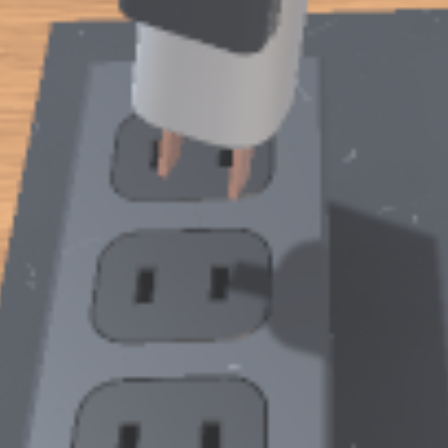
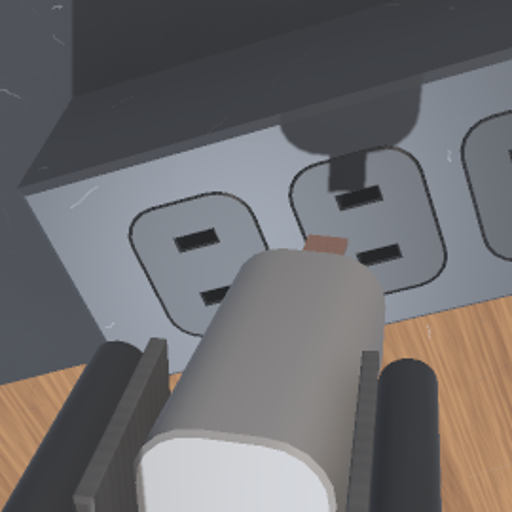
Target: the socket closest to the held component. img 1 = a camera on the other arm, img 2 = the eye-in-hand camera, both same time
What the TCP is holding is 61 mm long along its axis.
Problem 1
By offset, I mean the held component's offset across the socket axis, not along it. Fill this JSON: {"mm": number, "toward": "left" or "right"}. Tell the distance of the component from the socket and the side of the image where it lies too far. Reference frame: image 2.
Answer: {"mm": 6.8, "toward": "left"}

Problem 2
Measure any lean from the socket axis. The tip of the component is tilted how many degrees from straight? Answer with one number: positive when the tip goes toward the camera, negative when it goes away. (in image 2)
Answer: -6.3°

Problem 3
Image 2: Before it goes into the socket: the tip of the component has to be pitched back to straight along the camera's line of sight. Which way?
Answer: Toward the lens

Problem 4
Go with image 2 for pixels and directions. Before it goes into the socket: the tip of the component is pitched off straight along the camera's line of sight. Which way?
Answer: Away from the lens

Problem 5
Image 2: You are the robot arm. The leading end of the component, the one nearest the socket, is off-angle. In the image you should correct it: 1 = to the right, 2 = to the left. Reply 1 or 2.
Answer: 2

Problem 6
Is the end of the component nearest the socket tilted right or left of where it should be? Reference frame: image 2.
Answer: right

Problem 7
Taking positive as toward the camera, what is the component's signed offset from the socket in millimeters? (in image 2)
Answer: +1.9 mm

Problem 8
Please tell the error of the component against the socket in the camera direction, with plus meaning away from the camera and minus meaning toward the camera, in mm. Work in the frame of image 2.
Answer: -1.9 mm

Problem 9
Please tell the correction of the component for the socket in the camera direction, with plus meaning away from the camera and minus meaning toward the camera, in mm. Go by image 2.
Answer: +1.9 mm

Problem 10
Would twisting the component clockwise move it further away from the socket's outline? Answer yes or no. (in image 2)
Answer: Yes

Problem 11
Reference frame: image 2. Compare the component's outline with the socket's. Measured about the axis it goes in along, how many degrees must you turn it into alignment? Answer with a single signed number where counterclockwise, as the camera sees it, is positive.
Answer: +18.7 degrees

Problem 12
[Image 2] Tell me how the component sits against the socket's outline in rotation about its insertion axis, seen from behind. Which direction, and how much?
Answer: Clockwise, 18.7 degrees
